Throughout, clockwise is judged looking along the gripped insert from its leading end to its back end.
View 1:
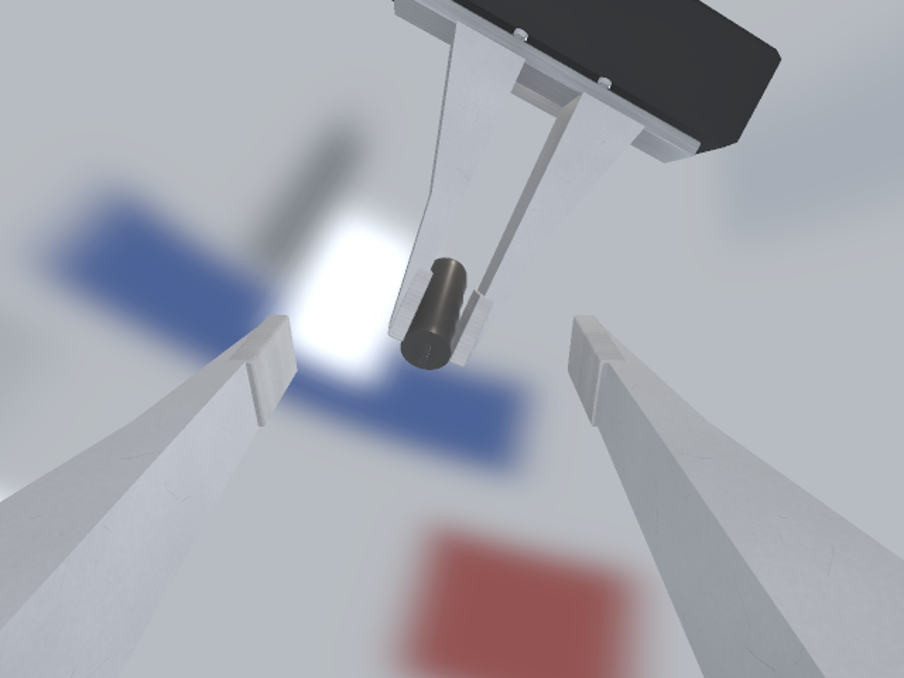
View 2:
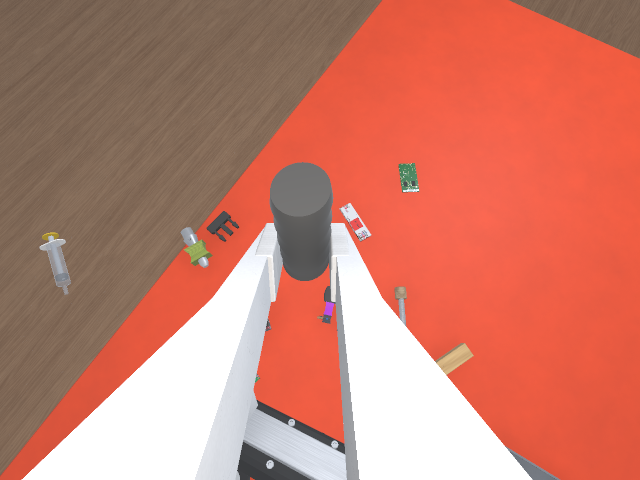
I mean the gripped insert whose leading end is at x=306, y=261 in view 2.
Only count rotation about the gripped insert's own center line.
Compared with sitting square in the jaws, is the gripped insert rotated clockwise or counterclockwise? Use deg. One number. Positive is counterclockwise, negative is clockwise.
11

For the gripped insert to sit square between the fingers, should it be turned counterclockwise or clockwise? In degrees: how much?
11 degrees clockwise

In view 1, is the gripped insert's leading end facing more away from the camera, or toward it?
Toward
